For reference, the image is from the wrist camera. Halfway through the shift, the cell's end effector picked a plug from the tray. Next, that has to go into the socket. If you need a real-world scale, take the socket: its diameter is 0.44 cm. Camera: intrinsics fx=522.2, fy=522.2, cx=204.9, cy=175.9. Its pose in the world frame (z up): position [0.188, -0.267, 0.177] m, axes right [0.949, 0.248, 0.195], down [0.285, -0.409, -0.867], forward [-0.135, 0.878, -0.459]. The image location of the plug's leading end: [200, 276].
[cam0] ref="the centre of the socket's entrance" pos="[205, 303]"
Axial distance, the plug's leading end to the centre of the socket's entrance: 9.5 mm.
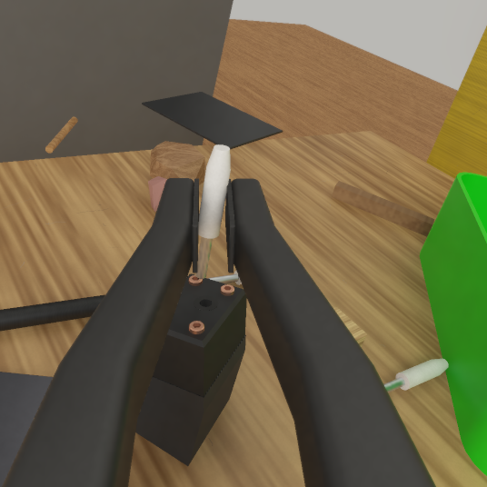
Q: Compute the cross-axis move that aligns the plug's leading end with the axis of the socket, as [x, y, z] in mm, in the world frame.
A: [2.4, -1.6, 0.6]
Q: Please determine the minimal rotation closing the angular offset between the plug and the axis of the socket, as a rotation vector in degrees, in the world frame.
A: [-1, -8, 0]
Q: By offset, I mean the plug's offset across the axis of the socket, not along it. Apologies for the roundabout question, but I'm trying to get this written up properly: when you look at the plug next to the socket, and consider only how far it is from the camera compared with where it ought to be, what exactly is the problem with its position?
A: It's too far from the camera
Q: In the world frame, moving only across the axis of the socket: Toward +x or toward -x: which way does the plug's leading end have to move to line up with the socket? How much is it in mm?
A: +x, 2.4 mm
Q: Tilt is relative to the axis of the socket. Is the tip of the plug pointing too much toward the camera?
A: No
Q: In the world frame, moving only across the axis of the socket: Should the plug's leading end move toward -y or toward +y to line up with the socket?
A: -y
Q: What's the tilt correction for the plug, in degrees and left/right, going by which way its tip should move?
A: 7.5° right
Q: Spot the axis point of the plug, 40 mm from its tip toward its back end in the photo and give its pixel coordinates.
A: [217, 172]
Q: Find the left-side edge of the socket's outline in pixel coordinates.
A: [199, 303]
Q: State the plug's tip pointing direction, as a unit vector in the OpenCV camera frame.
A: [-0.14, 0.90, 0.41]
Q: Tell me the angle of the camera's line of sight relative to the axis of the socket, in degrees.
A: 54.1°
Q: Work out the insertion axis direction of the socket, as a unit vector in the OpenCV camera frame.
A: [-0.01, 0.93, 0.38]
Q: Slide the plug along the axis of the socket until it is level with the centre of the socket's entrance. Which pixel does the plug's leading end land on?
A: [200, 299]
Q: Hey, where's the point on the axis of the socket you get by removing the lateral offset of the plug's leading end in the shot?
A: [206, 280]
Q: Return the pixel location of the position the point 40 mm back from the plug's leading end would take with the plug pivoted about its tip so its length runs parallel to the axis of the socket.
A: [201, 169]
